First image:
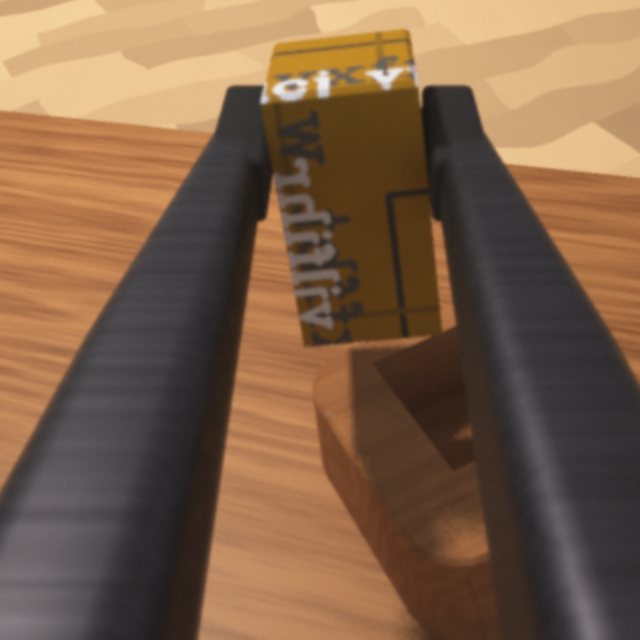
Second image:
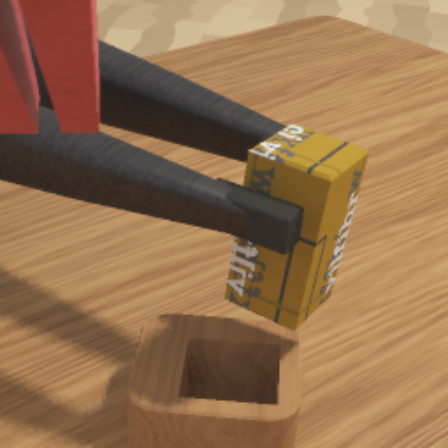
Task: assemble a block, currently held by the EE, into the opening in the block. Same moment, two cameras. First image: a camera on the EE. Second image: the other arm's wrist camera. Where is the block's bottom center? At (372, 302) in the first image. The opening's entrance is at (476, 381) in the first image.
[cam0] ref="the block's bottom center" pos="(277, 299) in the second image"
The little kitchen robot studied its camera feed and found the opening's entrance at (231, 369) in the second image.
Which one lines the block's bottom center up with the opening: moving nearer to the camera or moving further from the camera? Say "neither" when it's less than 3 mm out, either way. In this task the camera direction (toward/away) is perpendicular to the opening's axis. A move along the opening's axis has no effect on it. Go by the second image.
Nearer

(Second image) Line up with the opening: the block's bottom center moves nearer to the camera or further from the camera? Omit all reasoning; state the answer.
Nearer

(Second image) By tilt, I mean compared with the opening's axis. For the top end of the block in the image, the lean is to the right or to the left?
right

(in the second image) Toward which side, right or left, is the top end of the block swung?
right

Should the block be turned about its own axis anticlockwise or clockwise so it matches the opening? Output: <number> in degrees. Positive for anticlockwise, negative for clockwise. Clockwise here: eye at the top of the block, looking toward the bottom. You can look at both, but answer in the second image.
27

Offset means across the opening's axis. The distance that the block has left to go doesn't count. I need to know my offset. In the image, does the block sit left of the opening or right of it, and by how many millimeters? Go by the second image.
Right of it, 12 mm
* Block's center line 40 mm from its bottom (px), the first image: (344, 95)
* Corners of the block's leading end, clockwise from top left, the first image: (315, 272), (428, 261), (437, 335), (310, 347)
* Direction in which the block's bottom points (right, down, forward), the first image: [0.12, 0.90, 0.42]
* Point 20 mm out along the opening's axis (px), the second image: (234, 313)
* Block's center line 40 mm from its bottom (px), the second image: (305, 170)
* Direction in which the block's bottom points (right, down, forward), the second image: [-0.10, 0.74, 0.66]
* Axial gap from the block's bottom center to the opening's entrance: 16 mm
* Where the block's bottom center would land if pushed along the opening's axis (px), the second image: (273, 344)
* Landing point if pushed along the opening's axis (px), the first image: (378, 370)

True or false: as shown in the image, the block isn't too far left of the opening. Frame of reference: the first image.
False

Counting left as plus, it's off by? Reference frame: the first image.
18 mm

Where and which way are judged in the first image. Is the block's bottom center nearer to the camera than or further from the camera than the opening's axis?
Further

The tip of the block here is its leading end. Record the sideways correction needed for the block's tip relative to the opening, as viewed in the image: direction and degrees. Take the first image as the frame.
Left, 3°

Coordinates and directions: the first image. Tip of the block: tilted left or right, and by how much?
Right by 3°
